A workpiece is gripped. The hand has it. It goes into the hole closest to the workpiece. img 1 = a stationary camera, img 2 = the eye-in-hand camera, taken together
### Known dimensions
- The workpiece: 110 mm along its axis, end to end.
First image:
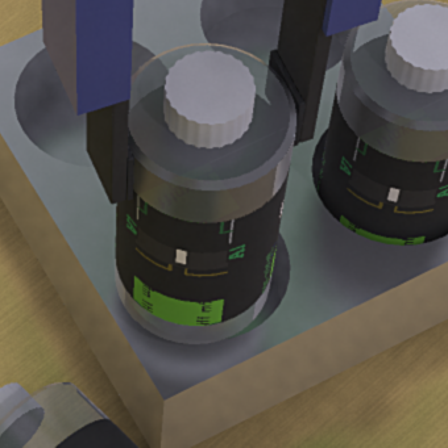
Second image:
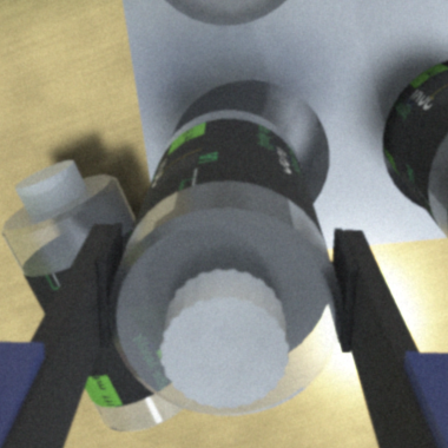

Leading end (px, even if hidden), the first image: (192, 277)
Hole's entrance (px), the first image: (203, 264)
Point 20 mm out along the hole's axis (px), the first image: (206, 233)
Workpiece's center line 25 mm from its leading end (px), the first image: (195, 239)
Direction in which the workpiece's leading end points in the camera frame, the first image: [0.04, 0.55, 0.84]
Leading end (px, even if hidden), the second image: (229, 179)
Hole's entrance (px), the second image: (249, 160)
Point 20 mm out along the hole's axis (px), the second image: (250, 178)
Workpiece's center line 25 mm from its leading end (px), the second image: (228, 204)
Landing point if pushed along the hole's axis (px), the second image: (229, 175)
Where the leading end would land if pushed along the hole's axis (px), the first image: (191, 284)
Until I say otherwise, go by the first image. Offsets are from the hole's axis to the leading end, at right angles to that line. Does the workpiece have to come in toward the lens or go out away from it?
out
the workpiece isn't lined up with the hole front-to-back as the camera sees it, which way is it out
forward, toward the camera
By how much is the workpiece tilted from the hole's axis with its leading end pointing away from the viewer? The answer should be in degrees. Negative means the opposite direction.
0
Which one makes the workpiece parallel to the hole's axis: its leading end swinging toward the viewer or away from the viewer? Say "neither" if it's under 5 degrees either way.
neither
